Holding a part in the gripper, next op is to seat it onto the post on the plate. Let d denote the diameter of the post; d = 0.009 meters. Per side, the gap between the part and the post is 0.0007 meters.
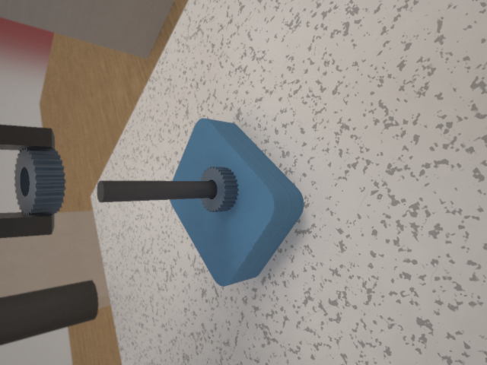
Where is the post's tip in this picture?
(100, 191)
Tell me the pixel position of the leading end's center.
(52, 181)
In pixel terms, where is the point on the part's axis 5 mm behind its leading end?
(36, 181)
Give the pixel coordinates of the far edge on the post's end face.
(96, 191)
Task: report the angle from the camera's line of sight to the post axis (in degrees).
73.0°
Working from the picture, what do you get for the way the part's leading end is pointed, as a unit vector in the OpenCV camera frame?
[0.63, -0.03, 0.77]
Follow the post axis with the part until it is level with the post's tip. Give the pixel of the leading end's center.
(100, 181)
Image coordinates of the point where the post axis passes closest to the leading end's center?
(52, 192)
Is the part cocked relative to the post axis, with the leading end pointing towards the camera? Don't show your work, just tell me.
No
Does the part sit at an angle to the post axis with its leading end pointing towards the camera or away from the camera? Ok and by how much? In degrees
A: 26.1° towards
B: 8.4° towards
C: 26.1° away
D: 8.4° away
D
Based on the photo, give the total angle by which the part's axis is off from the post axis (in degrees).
8.6°
